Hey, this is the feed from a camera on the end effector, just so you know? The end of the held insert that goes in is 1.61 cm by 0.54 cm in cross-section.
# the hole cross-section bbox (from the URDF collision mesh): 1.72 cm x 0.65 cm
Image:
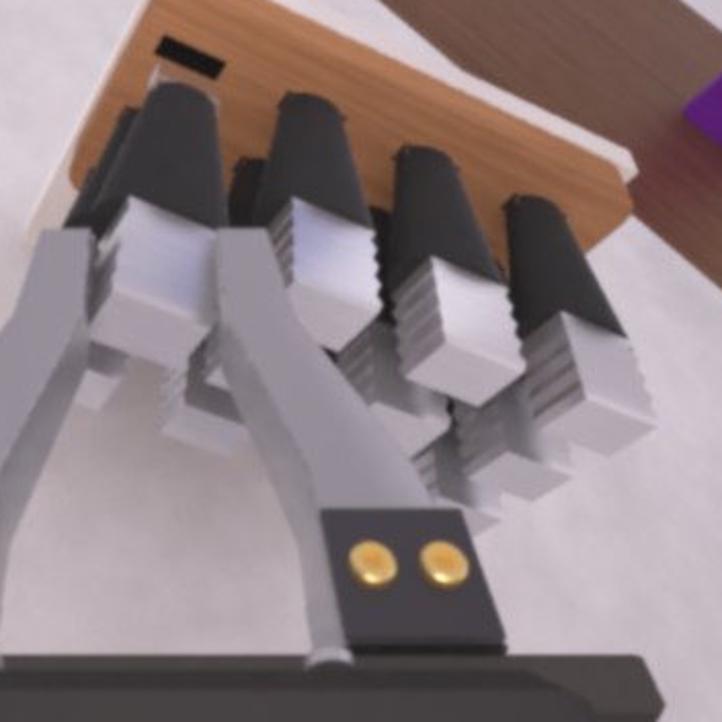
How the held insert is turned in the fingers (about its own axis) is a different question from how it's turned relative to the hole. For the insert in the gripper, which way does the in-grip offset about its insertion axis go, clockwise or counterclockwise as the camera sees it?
clockwise
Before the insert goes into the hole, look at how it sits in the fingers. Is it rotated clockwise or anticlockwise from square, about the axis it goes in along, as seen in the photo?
It's rotated clockwise from square.
